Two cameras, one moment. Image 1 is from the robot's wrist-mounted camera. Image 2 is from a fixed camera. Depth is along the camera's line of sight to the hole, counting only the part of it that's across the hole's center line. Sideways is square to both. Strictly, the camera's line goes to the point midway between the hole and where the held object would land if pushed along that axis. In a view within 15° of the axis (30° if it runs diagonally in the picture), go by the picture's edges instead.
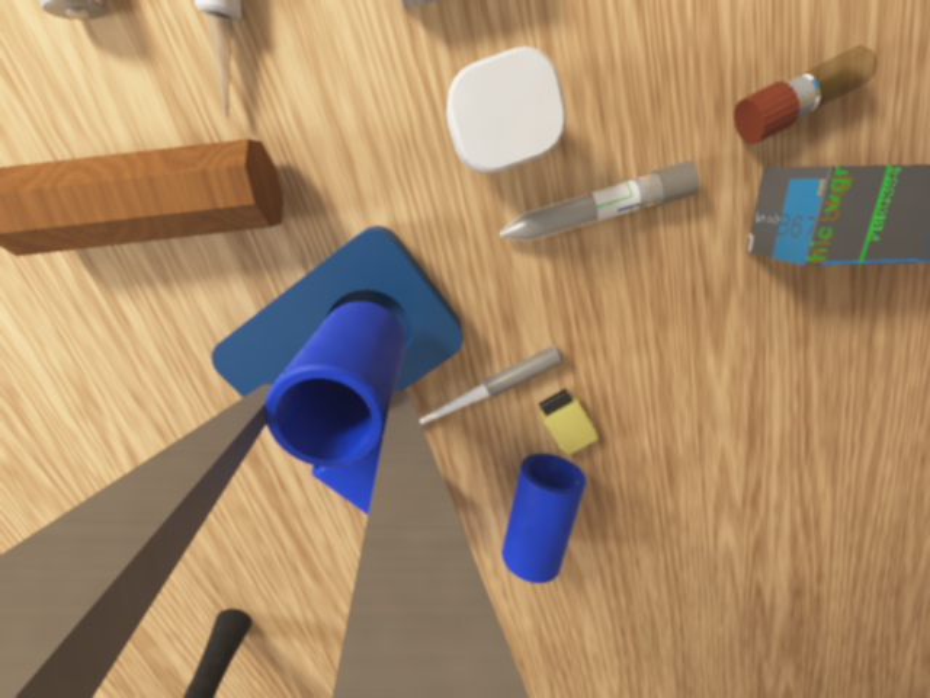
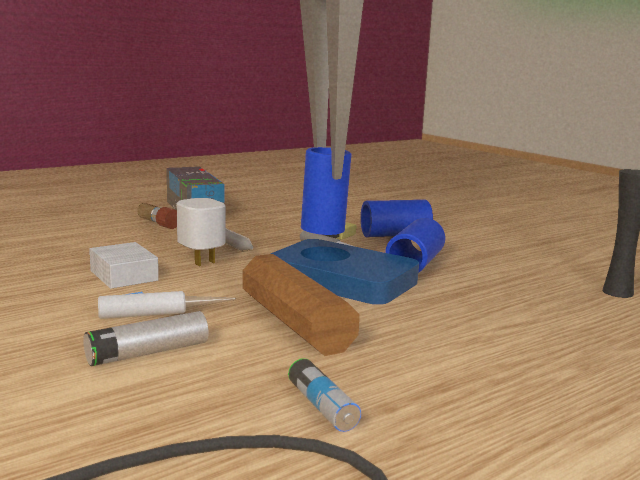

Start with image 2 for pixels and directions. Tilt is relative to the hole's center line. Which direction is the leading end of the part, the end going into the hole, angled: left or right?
left

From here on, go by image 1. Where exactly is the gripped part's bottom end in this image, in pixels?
(363, 341)

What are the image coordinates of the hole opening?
(368, 331)

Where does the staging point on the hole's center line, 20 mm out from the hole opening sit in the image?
(361, 348)

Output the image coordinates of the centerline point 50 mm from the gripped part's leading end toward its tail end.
(331, 407)

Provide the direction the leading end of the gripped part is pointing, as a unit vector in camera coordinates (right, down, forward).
[-0.02, -0.39, 0.92]

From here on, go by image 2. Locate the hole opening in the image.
(325, 253)

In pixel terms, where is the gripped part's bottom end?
(322, 228)

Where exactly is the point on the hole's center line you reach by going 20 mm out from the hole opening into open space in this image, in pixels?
(326, 227)

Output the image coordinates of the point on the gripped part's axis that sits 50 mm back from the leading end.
(328, 161)

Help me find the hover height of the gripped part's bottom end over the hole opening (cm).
1.94 cm

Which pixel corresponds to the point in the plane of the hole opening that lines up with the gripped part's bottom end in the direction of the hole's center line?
(321, 253)

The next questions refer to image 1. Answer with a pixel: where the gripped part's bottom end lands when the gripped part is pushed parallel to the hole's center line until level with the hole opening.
(371, 326)

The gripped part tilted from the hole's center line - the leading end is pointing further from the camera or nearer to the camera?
nearer

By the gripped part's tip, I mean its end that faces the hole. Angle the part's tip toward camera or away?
away
